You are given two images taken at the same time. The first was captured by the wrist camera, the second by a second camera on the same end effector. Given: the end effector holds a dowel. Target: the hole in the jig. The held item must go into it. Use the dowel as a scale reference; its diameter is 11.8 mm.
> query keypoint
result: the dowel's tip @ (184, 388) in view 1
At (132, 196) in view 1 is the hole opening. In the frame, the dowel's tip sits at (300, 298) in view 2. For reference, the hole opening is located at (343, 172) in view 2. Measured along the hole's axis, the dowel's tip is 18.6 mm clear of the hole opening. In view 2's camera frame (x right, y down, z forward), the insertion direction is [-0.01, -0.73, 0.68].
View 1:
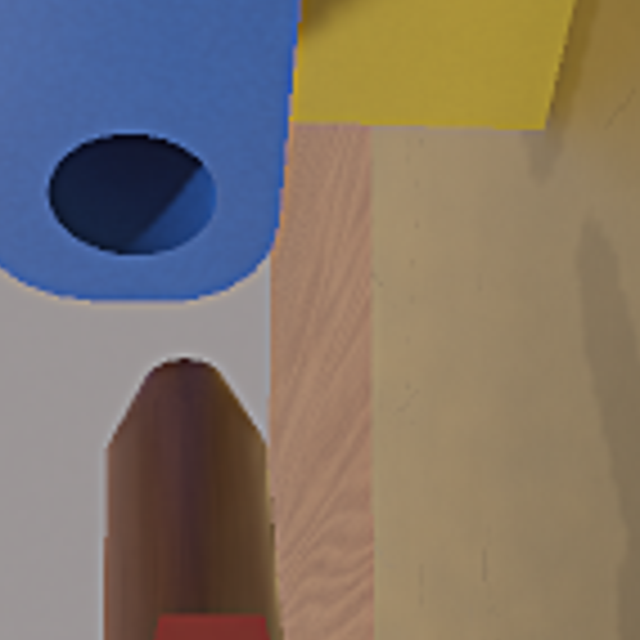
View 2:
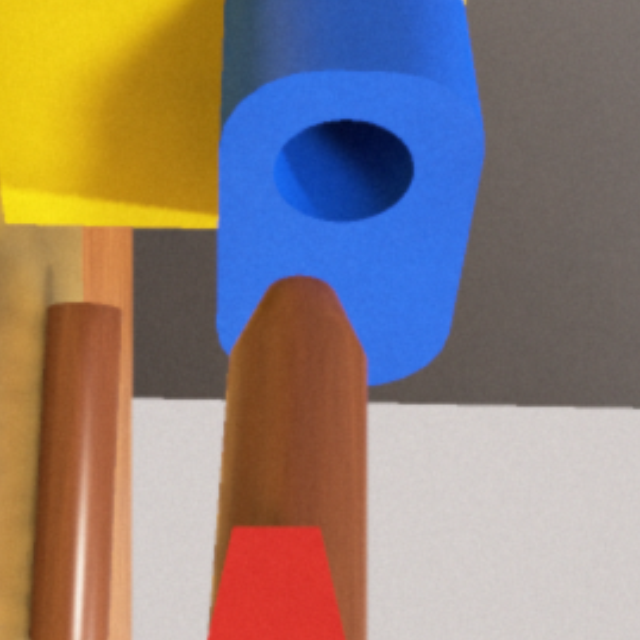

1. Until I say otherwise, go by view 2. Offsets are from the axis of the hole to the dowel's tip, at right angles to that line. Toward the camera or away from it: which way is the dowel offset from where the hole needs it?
Toward

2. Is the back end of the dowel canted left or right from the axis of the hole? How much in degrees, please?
3 degrees left

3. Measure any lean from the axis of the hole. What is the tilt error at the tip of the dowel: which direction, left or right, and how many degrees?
Right, 3°

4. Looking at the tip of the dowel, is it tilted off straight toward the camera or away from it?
Toward
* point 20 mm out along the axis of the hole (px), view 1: (122, 382)
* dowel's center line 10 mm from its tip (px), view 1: (188, 489)
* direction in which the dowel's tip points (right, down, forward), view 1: [-0.04, -0.69, 0.72]
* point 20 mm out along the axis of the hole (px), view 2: (351, 328)
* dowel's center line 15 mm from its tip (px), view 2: (295, 444)
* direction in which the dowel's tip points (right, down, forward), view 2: [0.04, -0.77, 0.63]
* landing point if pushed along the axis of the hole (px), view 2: (297, 154)
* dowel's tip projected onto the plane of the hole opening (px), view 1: (188, 217)
